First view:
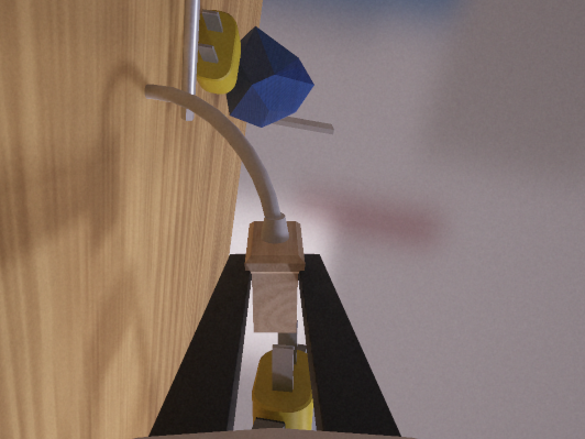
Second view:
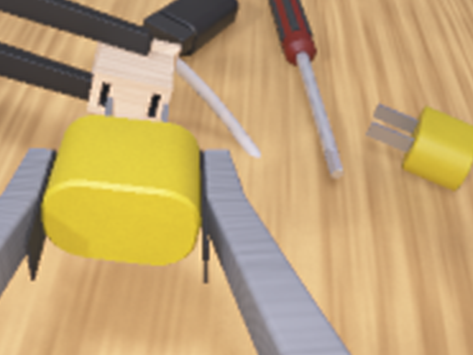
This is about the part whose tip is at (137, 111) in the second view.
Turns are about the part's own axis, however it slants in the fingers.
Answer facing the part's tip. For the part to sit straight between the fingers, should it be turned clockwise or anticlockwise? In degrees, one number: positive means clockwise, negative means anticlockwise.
6
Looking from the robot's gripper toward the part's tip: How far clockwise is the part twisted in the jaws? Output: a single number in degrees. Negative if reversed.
6
